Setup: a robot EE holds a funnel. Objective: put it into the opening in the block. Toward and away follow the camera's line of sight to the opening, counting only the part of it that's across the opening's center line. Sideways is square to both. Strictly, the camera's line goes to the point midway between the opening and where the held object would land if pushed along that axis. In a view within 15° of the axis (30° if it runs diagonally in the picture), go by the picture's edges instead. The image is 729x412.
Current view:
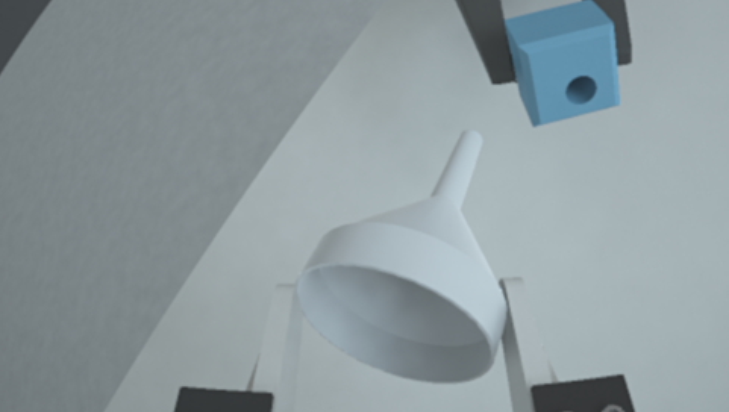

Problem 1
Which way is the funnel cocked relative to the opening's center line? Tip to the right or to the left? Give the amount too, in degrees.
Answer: 22 degrees right
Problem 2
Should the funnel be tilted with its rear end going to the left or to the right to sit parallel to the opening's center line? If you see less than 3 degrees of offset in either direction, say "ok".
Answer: Right
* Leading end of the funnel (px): [471, 139]
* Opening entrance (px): [581, 90]
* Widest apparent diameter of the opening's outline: 33 px
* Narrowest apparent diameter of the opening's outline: 27 px
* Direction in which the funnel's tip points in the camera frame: [0.35, -0.63, 0.69]
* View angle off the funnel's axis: 41 degrees
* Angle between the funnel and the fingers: 22 degrees
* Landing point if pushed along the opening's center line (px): [470, 136]
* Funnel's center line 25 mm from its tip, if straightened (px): [484, 197]
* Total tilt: 22 degrees
